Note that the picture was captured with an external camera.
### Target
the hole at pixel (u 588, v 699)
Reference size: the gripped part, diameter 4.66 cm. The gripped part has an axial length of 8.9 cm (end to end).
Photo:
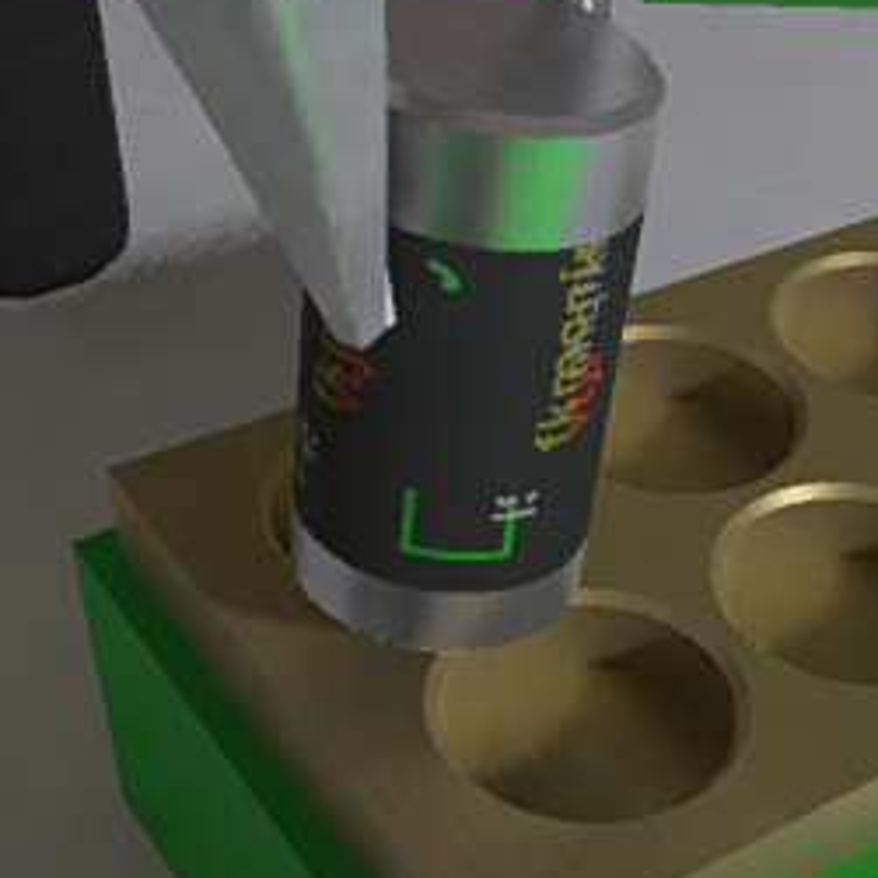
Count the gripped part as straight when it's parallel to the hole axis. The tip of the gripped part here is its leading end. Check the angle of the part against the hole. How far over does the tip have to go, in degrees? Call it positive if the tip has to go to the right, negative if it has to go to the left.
+6°
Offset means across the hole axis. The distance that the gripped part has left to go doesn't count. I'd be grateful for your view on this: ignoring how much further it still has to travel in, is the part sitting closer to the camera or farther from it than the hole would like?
farther
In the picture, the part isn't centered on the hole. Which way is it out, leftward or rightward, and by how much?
Leftward, 25 mm
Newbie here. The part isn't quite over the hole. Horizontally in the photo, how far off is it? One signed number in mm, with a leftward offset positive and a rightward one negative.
+25 mm
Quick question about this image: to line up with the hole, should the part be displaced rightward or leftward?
It should be displaced rightward.
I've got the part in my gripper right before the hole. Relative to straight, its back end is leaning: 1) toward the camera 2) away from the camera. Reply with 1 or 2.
2
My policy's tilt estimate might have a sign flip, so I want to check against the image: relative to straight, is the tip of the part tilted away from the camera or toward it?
The tip is tilted toward the camera.
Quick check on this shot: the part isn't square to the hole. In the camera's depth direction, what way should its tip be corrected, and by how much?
Away from the camera, 5°
